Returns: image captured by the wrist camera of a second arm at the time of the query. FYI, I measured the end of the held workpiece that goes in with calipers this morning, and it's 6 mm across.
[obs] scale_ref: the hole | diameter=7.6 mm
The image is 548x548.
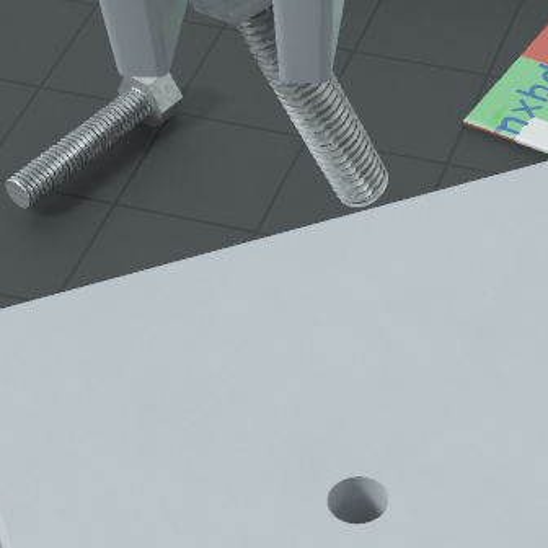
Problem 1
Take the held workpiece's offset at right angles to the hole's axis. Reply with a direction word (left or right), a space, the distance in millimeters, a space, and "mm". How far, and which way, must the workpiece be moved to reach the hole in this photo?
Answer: left 2.7 mm
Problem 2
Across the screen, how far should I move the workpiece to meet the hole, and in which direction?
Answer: 2.7 mm to the left
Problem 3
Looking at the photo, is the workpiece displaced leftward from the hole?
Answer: No
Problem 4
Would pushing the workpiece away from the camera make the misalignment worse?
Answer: Yes
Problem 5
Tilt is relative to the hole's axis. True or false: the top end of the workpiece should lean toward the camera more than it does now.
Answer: False
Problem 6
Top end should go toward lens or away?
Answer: away
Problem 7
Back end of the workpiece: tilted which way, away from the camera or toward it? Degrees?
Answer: Toward the camera, 9°
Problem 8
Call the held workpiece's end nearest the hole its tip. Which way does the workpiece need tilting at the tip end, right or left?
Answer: Left
